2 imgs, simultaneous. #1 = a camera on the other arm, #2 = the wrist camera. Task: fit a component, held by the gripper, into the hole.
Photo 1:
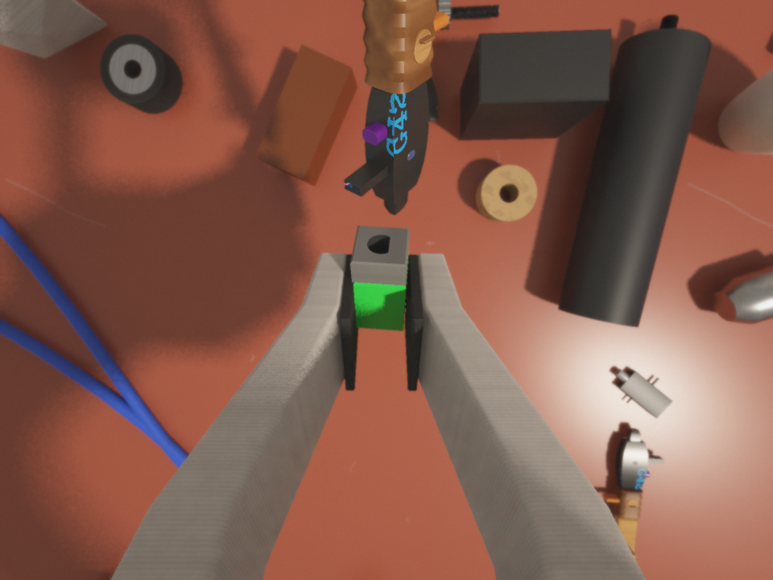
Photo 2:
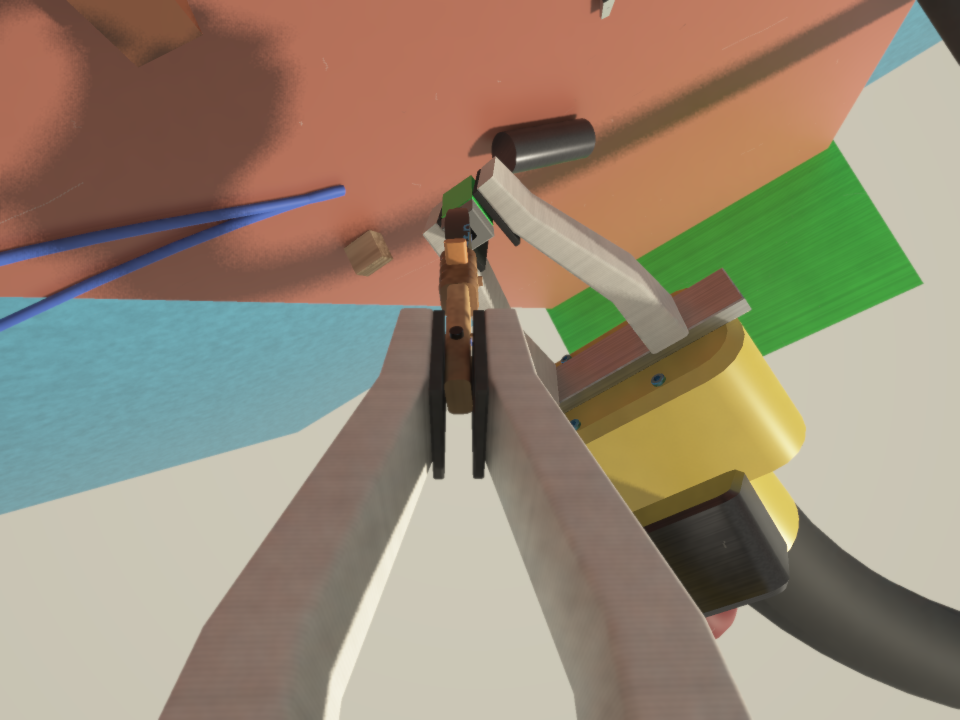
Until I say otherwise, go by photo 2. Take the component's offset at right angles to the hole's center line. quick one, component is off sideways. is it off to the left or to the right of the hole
to the left
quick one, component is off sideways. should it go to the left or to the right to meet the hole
to the right
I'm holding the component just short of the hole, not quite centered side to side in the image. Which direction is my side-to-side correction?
Rightward.
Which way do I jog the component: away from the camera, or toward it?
away
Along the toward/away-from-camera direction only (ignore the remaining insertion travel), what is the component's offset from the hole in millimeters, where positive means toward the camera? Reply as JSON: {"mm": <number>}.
{"mm": 8}
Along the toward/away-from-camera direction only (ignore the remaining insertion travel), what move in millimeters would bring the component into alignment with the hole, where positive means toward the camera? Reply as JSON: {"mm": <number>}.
{"mm": -8}
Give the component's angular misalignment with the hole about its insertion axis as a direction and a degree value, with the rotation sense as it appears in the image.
clockwise 31 deg
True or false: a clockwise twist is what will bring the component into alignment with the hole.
False
